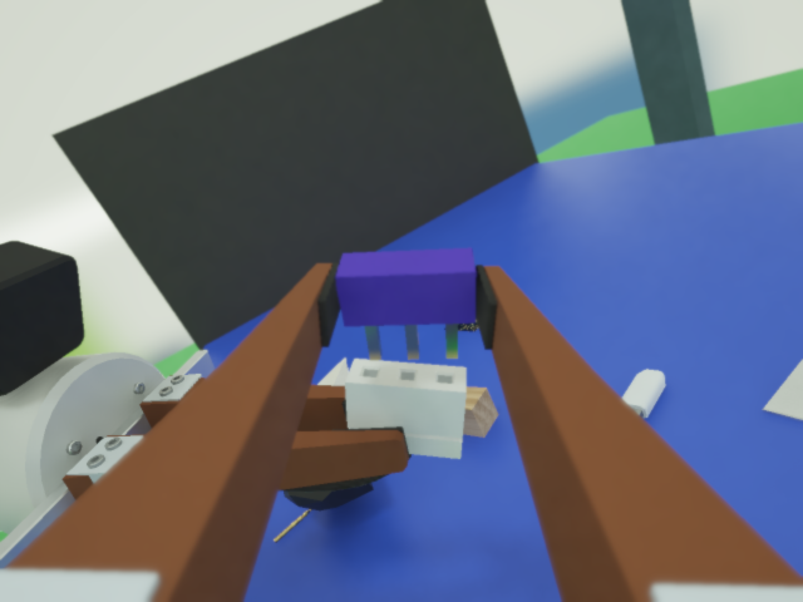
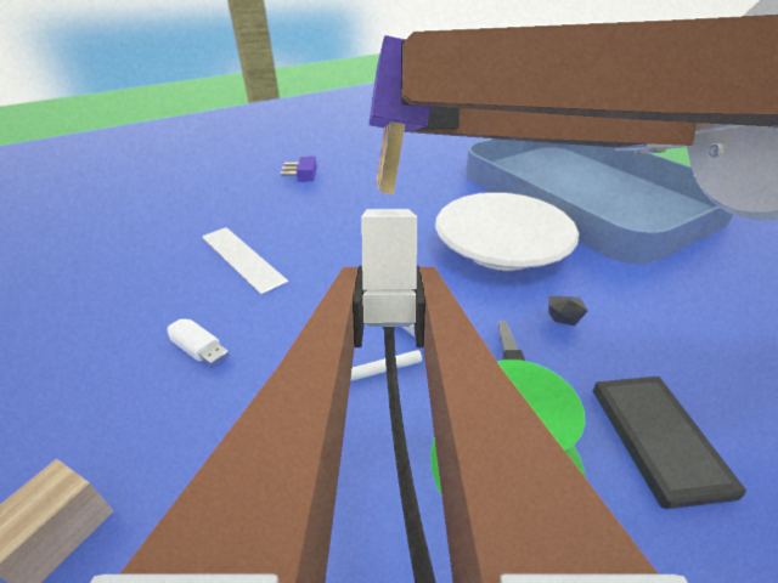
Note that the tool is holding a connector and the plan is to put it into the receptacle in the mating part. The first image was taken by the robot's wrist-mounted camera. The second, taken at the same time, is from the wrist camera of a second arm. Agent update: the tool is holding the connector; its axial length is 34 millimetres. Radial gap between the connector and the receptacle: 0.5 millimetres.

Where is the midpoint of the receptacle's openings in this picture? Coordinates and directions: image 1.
[407, 374]
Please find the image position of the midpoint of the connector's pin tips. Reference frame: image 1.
[413, 355]
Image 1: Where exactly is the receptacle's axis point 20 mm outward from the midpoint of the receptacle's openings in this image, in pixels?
[408, 319]
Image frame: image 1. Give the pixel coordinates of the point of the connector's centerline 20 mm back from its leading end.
[409, 303]
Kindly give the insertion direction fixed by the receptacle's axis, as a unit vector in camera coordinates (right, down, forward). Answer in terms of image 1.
[-0.01, 0.90, 0.43]
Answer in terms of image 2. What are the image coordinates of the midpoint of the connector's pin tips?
[383, 189]
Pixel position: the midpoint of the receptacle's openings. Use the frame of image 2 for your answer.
[388, 212]
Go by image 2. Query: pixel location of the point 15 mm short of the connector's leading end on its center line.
[392, 133]
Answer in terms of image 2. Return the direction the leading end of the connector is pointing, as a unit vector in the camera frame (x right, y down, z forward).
[-0.16, 0.94, 0.29]
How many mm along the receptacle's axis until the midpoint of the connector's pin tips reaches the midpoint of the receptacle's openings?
6.4 mm
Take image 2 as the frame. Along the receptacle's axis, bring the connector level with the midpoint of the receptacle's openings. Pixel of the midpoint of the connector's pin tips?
[383, 212]
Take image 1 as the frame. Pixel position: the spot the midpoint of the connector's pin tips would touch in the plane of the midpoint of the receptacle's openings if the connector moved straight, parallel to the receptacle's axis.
[413, 372]
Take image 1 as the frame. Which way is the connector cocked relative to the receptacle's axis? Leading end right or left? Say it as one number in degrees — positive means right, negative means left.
5
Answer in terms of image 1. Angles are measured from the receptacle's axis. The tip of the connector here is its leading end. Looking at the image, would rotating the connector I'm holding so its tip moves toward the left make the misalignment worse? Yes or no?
No
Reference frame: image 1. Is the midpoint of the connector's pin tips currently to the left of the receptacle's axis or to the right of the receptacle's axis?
Right
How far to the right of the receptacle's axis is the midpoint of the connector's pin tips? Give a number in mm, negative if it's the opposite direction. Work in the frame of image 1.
1.9
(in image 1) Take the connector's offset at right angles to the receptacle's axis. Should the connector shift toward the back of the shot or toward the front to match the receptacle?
Toward the front
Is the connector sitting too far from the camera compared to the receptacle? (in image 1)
Yes
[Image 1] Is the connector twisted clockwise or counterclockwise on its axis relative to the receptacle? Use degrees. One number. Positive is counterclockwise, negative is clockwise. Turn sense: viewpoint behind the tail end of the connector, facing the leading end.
3
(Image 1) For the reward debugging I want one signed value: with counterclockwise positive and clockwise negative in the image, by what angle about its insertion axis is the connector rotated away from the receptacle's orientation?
3°
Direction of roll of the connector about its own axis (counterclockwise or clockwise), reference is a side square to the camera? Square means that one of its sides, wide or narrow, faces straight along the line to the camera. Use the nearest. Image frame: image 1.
Clockwise
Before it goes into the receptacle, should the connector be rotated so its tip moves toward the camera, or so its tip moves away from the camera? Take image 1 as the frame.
It should be rotated so its tip moves toward the camera.
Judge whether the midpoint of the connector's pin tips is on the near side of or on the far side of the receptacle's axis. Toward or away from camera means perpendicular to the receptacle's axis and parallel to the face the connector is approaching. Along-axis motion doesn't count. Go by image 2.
Far side
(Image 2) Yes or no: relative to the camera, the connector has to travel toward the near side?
Yes
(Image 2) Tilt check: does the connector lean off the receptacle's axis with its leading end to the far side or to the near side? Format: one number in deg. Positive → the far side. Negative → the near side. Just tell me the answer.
4
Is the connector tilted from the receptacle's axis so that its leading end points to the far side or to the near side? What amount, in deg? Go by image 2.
4 degrees to the far side
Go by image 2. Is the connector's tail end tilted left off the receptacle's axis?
No
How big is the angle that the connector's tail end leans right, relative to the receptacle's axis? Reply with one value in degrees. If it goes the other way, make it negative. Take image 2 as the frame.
9
